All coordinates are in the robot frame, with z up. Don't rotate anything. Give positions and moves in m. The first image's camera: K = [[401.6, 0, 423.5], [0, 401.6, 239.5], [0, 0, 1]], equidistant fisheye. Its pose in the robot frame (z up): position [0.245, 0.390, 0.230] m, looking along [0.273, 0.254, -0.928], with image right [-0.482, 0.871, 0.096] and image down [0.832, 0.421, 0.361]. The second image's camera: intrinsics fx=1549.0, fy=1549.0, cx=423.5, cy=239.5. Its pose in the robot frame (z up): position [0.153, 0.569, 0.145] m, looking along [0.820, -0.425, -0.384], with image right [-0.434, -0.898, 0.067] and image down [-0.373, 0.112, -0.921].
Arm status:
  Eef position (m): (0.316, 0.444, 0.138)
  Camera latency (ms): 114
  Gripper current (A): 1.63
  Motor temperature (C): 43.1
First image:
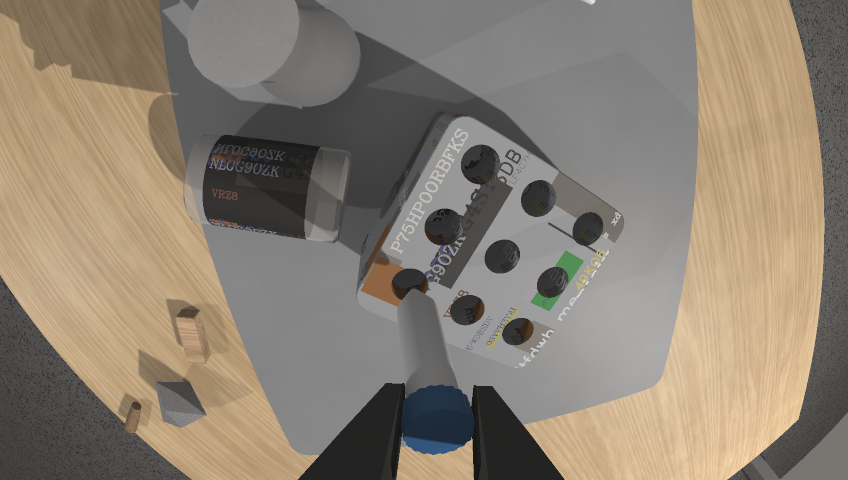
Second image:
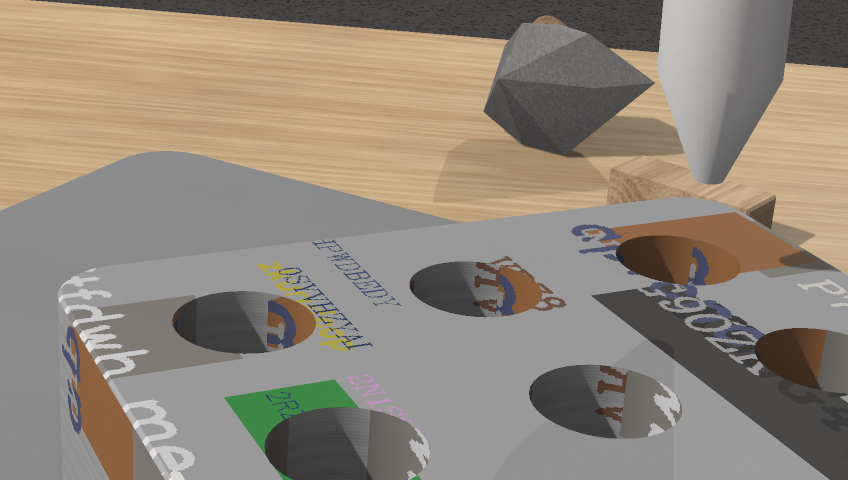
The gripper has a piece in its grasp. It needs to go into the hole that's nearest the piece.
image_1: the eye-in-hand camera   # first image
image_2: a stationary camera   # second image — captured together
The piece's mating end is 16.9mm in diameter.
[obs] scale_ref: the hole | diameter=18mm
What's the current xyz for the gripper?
(0.316, 0.444, 0.138)
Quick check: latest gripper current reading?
1.63 A
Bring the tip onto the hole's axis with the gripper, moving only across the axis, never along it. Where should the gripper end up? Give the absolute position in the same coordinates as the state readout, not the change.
(0.319, 0.445, 0.138)
